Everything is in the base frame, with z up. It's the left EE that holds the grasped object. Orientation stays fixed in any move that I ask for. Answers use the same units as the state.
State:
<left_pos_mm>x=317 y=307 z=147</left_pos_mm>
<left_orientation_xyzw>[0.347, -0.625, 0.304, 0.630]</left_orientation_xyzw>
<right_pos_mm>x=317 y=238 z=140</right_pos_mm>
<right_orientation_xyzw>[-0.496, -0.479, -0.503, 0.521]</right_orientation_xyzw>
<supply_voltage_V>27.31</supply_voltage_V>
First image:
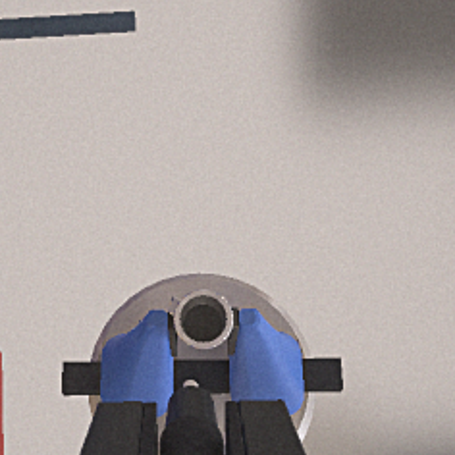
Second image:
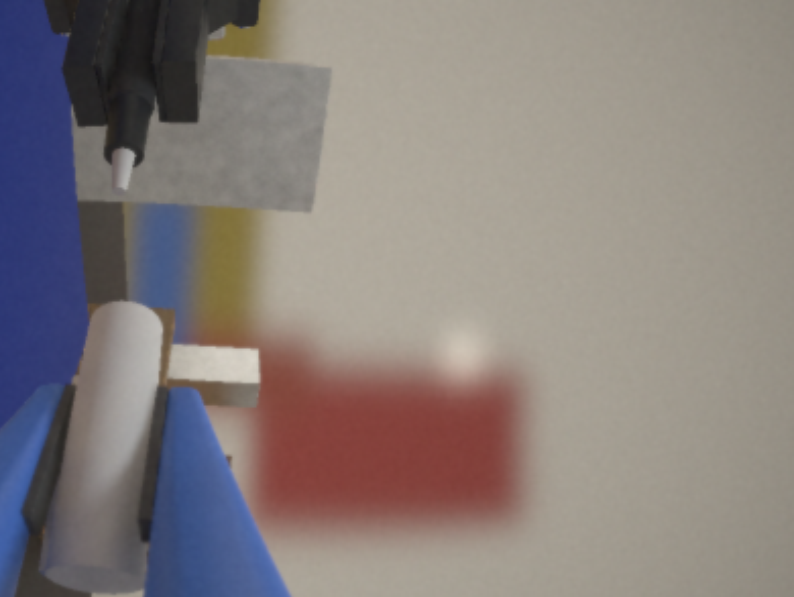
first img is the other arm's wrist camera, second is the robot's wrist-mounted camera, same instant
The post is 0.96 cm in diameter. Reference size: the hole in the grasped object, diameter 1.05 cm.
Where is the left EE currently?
x=317 y=307 z=147
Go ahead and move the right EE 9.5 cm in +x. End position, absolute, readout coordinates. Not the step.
x=412 y=238 z=140
